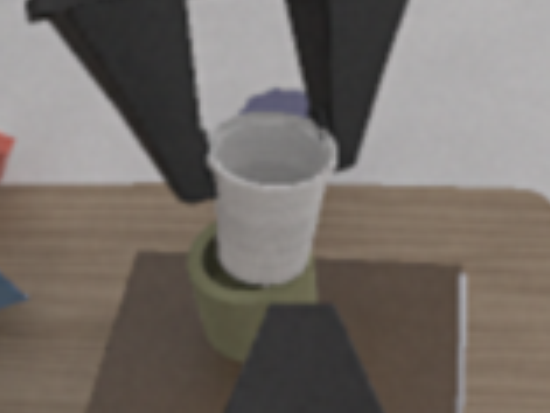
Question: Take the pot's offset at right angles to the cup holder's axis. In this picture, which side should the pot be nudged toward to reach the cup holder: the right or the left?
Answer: It should be nudged toward the left.
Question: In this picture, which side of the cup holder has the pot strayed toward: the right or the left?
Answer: It has strayed toward the right.
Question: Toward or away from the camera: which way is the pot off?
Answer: Toward the camera
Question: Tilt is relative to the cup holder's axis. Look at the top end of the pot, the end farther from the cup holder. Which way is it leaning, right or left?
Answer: Right
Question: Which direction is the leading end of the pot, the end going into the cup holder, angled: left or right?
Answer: left
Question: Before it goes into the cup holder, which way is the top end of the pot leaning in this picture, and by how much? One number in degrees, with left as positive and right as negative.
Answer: -10°
